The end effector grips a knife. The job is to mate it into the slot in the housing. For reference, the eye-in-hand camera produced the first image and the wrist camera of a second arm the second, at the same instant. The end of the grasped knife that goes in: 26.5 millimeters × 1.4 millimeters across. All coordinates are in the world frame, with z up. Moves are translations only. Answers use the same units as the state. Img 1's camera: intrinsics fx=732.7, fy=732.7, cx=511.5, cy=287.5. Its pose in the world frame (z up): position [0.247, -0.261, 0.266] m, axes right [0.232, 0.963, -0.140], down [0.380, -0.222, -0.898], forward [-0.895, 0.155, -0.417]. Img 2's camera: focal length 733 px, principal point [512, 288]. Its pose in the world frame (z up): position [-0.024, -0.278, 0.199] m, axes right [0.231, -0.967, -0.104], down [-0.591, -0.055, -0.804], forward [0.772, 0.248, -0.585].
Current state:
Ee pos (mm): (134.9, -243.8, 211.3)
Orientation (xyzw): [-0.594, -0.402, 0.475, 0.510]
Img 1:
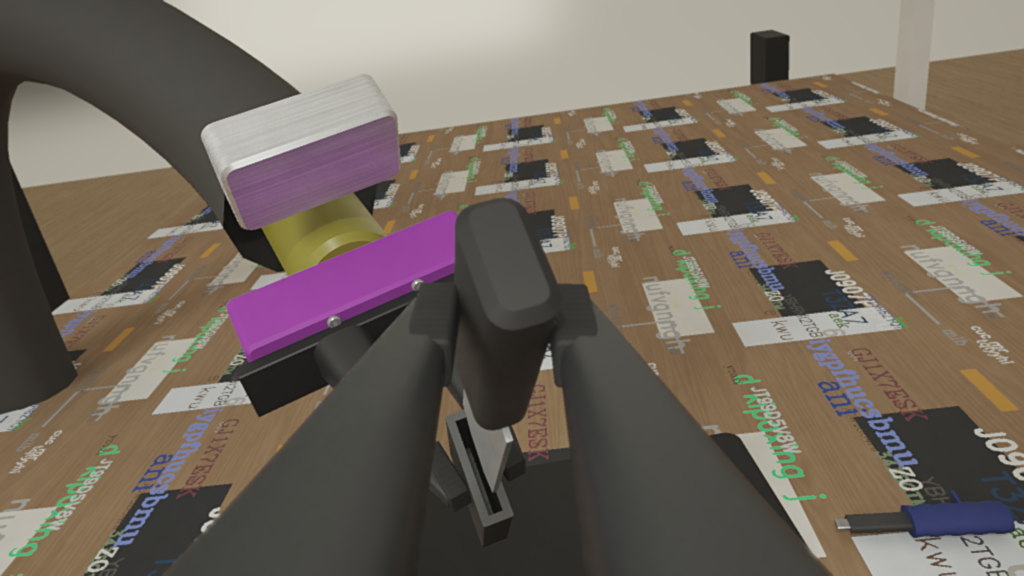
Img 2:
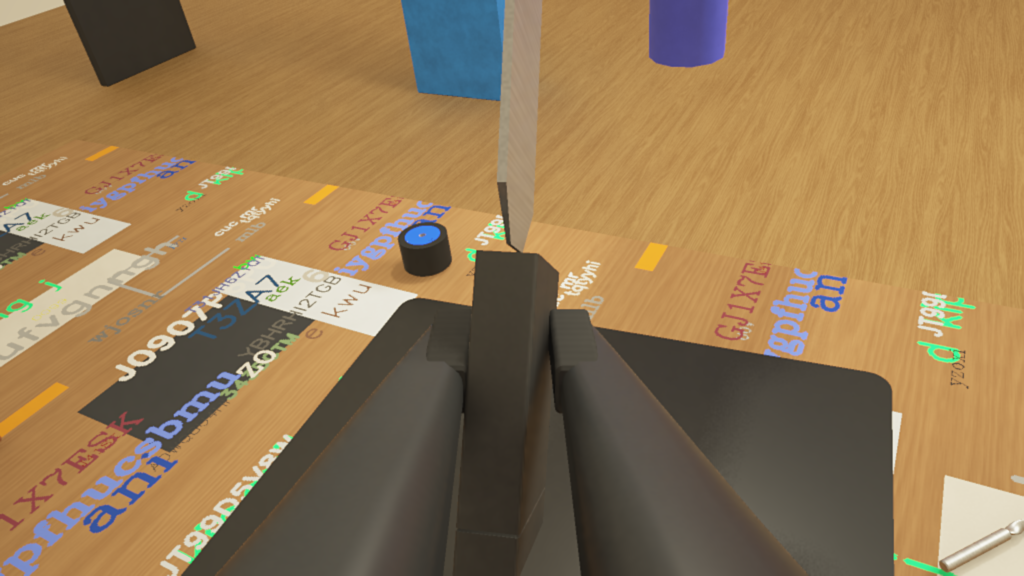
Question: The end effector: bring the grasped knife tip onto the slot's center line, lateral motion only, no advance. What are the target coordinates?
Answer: (137.0, -244.6, 209.5)
